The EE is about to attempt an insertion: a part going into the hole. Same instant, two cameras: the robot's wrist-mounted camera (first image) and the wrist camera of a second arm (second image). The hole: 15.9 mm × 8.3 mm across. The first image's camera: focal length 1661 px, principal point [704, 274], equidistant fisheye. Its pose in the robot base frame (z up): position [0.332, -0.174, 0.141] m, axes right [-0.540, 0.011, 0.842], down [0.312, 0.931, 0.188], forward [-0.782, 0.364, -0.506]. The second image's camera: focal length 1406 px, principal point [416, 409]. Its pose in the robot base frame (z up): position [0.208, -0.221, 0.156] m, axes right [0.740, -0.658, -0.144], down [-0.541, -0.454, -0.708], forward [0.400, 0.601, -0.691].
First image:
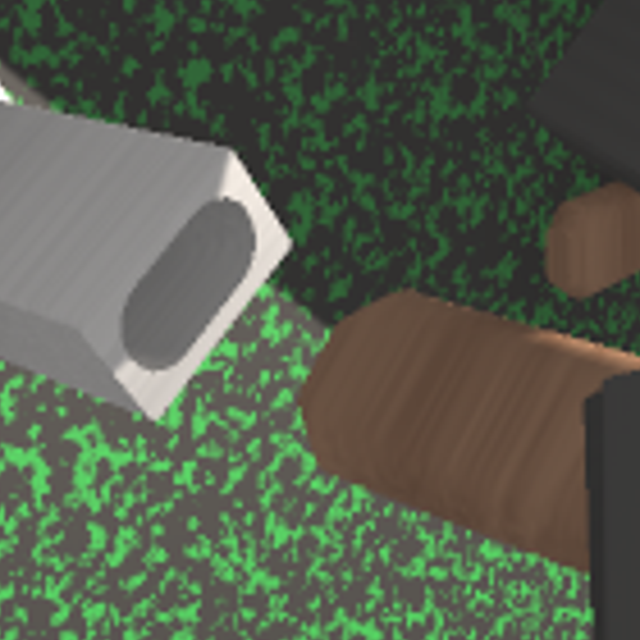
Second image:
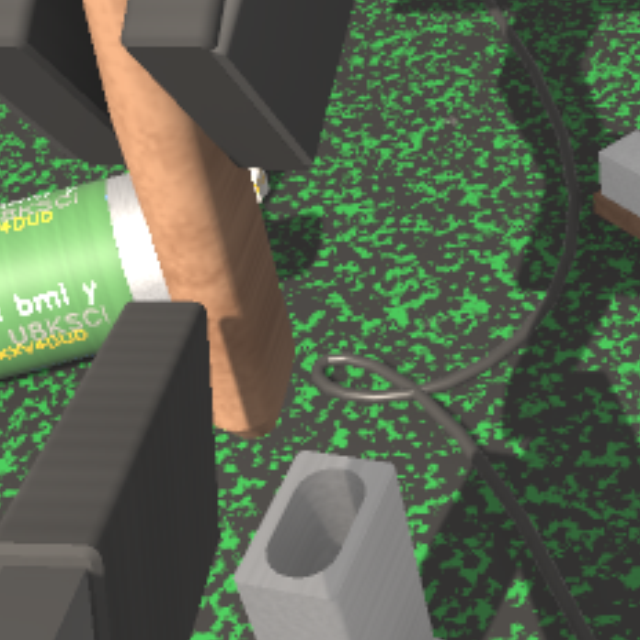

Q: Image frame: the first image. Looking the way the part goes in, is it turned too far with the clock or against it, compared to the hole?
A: Against it

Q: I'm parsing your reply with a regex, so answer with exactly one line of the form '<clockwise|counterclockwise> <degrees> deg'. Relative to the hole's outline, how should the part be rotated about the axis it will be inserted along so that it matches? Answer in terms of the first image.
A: clockwise 10 deg

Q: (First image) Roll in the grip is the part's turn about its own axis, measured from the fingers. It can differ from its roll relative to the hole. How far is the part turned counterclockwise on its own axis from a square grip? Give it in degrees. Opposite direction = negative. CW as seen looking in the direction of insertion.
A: 6

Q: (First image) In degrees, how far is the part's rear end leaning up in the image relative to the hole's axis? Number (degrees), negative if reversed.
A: -1

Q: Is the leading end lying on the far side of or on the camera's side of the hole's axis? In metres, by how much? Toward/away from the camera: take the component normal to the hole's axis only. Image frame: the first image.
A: far side, 0.002 m

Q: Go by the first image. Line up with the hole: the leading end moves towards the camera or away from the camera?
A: towards
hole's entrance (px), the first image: [190, 283]
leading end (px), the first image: [334, 369]
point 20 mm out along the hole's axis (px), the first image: [371, 337]
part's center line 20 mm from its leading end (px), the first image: [542, 440]
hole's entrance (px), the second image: [316, 521]
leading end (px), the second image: [261, 408]
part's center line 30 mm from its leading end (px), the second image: [189, 163]
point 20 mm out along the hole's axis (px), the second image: [277, 389]
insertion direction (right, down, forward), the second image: [0.14, 0.71, 0.69]
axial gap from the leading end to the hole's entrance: 0.015 m
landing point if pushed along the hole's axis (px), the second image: [291, 505]
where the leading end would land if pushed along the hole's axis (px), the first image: [200, 326]

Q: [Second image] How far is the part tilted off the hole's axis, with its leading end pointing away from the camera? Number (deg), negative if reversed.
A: -1
